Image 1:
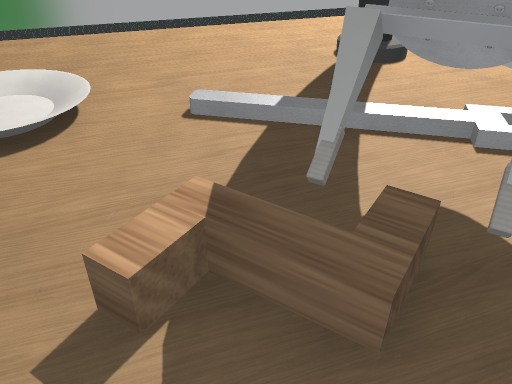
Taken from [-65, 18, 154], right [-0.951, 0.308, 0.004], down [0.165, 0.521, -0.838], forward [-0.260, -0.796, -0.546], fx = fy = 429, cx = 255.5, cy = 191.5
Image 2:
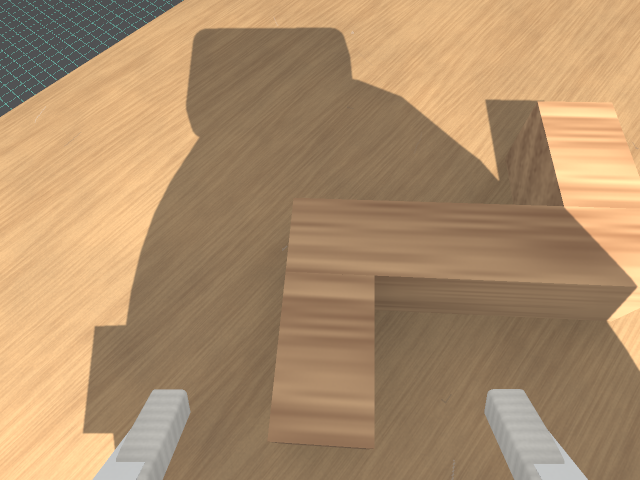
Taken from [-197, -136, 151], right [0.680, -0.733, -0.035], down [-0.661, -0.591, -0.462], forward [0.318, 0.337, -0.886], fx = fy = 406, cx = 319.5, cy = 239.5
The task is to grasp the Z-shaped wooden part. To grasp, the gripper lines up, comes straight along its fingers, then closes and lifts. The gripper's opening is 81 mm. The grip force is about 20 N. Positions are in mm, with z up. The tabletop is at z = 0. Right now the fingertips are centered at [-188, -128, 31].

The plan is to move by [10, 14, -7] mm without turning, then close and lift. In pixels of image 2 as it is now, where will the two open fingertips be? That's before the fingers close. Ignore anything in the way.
[192, 345] and [454, 344]

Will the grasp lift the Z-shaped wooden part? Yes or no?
Yes

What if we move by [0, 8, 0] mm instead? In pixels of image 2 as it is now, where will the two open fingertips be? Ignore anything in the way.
[172, 381] and [461, 381]

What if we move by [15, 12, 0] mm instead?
[203, 330] and [477, 328]

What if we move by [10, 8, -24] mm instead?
[218, 369] and [457, 368]

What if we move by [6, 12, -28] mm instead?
[205, 371] and [437, 370]

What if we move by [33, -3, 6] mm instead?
[276, 316] and [564, 314]

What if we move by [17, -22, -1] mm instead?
[290, 411] and [592, 412]

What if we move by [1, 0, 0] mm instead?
[191, 398] and [486, 398]
